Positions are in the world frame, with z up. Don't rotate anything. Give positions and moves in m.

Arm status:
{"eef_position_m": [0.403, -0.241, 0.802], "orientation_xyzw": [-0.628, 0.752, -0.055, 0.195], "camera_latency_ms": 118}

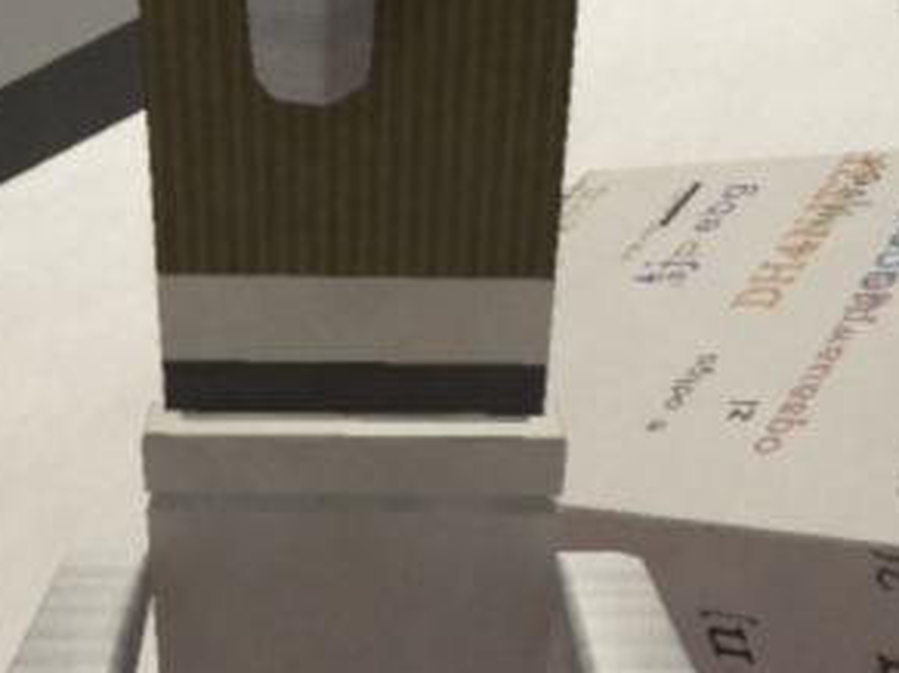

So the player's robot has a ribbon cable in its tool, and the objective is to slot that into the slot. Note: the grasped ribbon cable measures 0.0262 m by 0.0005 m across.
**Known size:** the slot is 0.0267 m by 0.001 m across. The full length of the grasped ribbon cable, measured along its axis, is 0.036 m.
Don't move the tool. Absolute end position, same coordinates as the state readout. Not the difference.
[0.403, -0.241, 0.802]
